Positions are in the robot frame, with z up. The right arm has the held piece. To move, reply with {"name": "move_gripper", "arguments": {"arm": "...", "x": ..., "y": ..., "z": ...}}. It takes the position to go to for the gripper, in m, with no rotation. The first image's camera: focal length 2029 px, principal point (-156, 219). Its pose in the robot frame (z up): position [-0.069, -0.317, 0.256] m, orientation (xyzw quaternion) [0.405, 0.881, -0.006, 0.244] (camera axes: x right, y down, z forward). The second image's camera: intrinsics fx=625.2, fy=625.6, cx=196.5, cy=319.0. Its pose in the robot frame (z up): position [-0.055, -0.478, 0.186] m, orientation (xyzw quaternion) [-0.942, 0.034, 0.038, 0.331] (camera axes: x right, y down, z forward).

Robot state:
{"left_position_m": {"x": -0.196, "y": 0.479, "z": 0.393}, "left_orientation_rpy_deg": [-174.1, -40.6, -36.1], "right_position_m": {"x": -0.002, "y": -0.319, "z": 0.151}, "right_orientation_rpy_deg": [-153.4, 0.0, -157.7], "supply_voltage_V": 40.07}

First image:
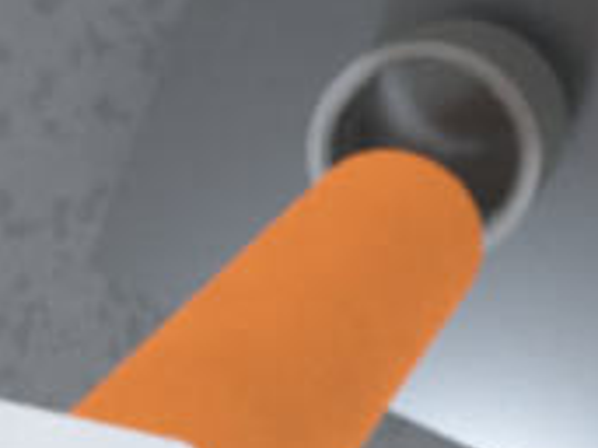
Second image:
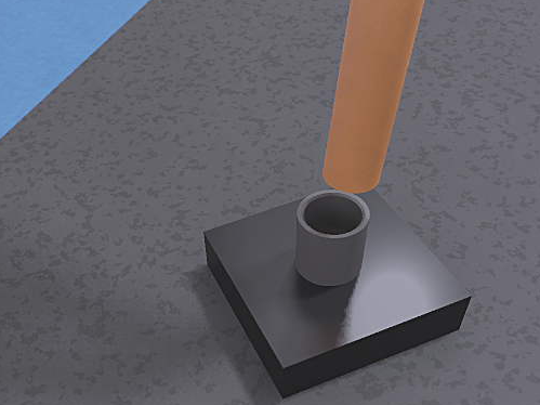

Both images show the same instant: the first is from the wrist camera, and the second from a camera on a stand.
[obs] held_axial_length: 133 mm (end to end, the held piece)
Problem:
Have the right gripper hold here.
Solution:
{"name": "move_gripper", "arguments": {"arm": "right", "x": -0.002, "y": -0.319, "z": 0.151}}
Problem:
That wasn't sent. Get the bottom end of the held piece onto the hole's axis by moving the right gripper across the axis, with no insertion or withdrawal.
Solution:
{"name": "move_gripper", "arguments": {"arm": "right", "x": -0.007, "y": -0.323, "z": 0.151}}
